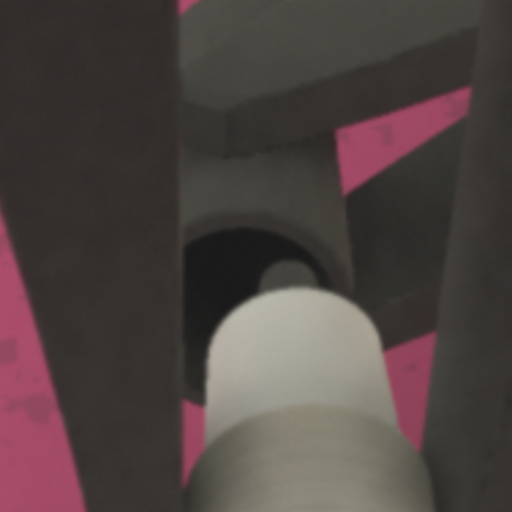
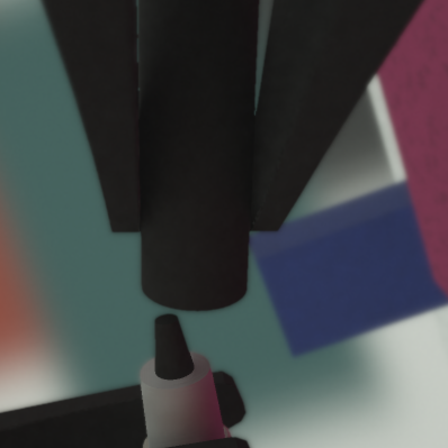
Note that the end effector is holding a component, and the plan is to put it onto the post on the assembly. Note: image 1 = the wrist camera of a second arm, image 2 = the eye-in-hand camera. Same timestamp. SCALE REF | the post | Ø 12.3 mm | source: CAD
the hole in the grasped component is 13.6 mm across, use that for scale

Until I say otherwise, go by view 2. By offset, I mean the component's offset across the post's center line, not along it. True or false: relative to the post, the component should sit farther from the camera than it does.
False
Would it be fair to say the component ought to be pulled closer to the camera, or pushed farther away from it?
pulled
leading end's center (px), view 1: (242, 317)
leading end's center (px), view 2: (194, 288)
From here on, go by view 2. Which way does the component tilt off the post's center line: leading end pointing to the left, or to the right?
left
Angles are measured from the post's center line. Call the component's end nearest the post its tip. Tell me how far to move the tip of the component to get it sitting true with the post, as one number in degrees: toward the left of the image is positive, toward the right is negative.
-9°
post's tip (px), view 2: (166, 318)
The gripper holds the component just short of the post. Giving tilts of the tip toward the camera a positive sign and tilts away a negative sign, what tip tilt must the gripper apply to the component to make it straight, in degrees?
+2°
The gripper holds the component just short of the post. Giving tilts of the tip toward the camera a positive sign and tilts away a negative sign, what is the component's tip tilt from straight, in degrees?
-2°
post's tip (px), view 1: (288, 283)
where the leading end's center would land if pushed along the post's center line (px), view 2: (196, 305)
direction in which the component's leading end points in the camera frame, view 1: [-0.05, 0.58, -0.81]
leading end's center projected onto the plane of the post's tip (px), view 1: (243, 342)
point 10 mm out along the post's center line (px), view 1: (281, 204)
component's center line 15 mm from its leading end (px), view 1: (242, 229)
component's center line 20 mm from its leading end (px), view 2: (195, 161)
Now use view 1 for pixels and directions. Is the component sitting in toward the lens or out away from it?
out
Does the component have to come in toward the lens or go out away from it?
in
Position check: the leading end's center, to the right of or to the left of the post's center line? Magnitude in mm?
3.3 mm left
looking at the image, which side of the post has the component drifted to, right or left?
left
